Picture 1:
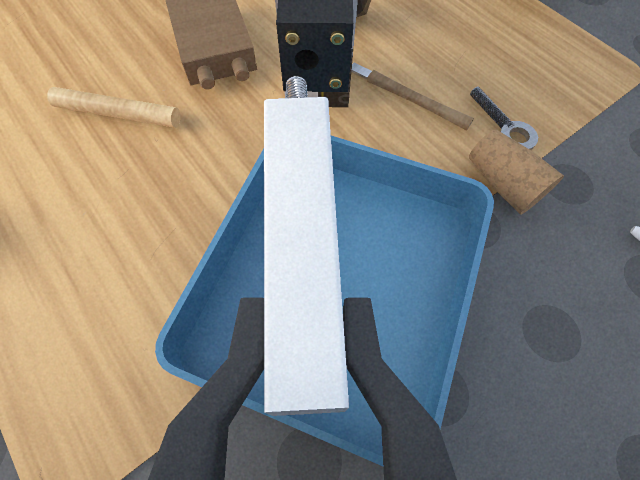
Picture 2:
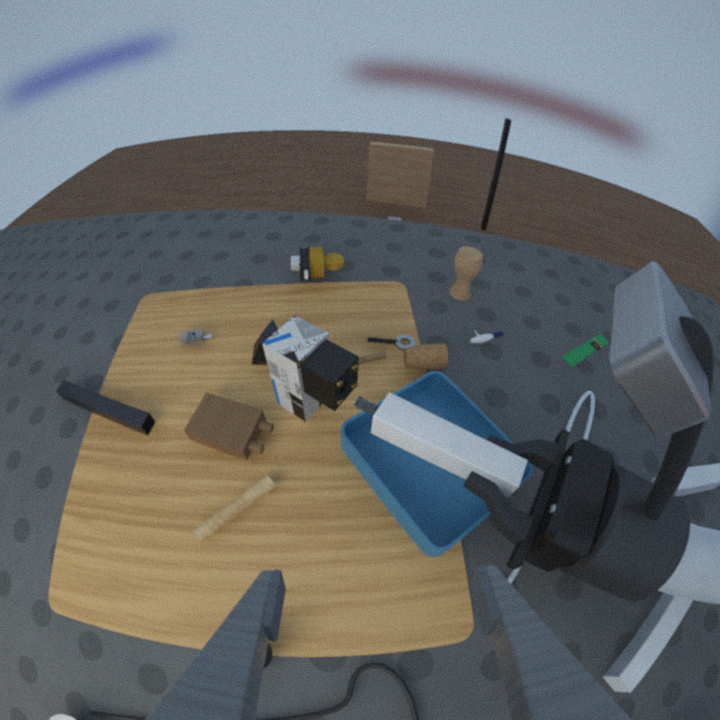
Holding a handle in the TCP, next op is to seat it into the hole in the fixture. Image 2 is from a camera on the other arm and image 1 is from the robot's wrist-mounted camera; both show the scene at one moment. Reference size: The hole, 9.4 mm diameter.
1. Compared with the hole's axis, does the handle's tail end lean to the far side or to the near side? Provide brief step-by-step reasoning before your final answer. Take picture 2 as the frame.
If it were straight, the handle would be seen about 72° from end-on
It's seen about 74° from end-on
Its tail end leans 74 - 72 = 2° to the far side, so its tip points to the near side
So: Far side

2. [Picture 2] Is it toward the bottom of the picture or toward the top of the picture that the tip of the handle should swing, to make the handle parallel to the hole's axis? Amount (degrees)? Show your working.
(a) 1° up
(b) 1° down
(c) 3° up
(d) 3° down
Tip at [356, 400]
50 mm back along its center line: [426, 435]
If it were straight, that would be at [423, 439]
The difference has a component of 4.4 px toward the top of the picture
At about 1.63 px/mm, that's 4.4 / 1.63 = 2.7 mm
Its tail end leans asin(2.7 / 50) = 3° that way, so its tip points toward the bottom of the picture
So: c

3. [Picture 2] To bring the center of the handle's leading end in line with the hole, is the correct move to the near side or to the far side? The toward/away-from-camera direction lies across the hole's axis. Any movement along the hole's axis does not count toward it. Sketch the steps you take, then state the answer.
Picture 2: tip at [356, 400], hole at [343, 387]
Picture 1: tip at [296, 84], hole at [306, 60]
Let g be the gap along the axis, d the offset away from picture 2's camera, and s the offset downward in picture 2
s ≈ 3.1 mm
In picture 2 it looks 11.3 mm out along the axis: 0.94 g + 0.35 d = 11.3
In picture 1 it looks -3.6 mm across the axis (right is positive): 0.55 d - 0.83 s = -3.6
Solving: g = 12.7 mm, d = -1.9 mm
So: Far side
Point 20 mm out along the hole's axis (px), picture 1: [305, 98]
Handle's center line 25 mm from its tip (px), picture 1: [298, 136]
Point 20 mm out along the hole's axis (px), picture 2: [368, 402]
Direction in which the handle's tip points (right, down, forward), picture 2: [-0.86, -0.41, 0.31]
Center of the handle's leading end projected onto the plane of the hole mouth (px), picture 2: [340, 391]
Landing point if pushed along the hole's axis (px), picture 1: [297, 59]
